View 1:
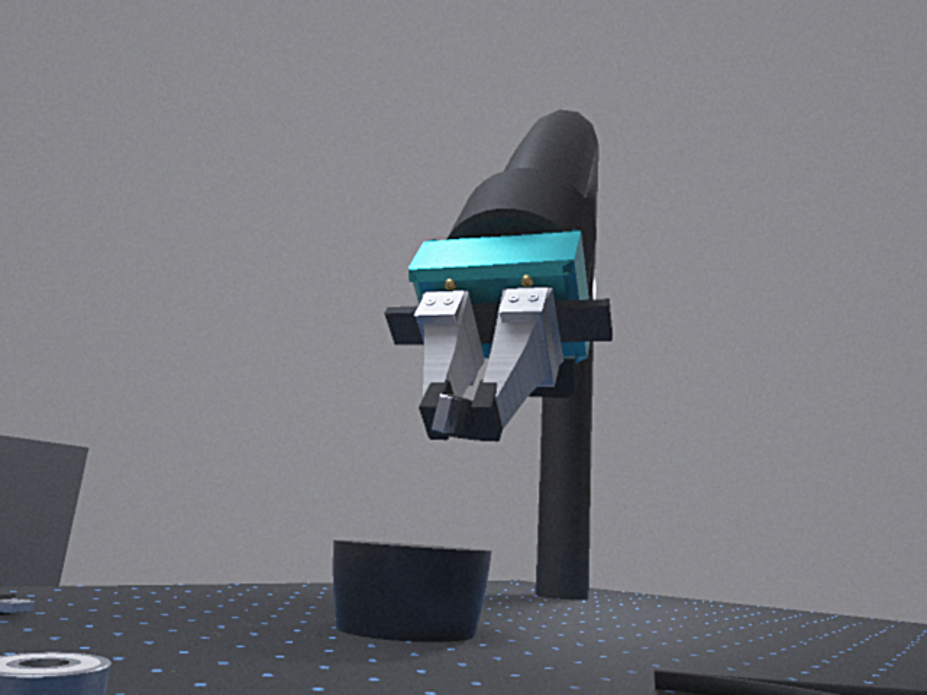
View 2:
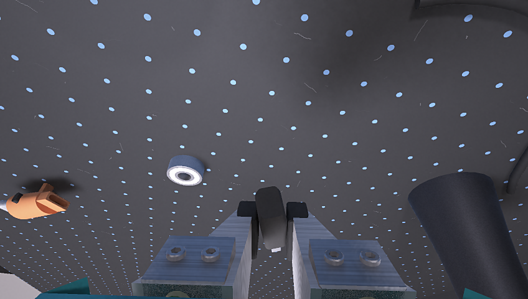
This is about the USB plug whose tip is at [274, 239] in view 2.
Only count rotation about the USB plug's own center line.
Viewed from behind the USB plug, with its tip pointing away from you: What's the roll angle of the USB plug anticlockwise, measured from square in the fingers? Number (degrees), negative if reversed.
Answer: 12
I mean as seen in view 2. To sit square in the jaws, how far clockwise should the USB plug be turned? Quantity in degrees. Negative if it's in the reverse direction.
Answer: 12
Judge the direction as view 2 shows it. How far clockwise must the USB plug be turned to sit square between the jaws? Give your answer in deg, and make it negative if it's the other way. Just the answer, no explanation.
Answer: 12
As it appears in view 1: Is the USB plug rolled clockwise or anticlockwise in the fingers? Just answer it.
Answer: Clockwise
